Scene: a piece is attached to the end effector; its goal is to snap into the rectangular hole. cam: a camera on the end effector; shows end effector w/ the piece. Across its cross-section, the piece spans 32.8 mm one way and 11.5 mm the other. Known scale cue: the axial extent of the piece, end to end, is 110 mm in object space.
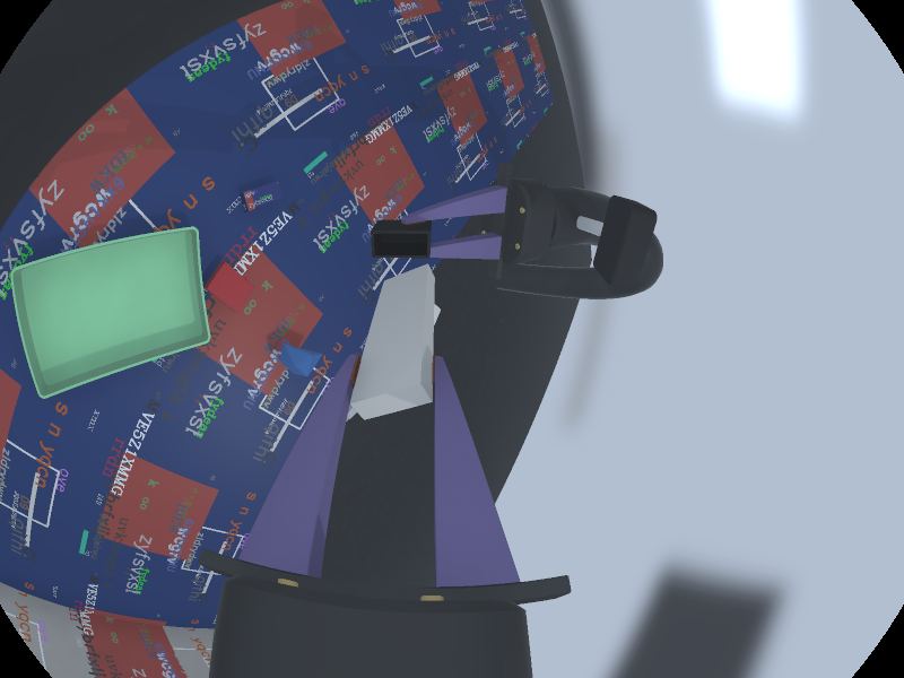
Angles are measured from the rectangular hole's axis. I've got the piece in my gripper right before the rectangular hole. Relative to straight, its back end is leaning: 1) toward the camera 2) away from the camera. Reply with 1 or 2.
2
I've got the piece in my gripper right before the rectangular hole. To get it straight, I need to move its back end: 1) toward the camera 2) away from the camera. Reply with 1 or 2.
1
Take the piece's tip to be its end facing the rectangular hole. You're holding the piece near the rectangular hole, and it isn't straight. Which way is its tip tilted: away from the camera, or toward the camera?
toward
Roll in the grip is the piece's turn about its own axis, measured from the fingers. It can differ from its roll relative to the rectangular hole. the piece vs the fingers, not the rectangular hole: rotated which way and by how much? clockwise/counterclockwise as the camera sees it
counterclockwise, 24°
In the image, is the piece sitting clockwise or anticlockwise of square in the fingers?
anticlockwise
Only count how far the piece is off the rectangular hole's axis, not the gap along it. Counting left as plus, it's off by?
-11.8 mm
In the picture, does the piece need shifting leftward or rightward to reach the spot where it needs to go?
It needs shifting leftward.
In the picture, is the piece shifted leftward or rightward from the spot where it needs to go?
It's shifted rightward.
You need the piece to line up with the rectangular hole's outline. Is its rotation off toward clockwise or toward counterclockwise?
It's off toward counterclockwise.
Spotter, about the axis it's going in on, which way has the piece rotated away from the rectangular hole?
Counterclockwise
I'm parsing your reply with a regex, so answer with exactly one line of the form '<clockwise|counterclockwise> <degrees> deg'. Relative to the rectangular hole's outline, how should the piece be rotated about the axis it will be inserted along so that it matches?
clockwise 24 deg
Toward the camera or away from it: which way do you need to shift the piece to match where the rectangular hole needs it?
Toward
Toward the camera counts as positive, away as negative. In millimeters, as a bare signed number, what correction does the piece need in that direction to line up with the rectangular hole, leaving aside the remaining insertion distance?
17.3
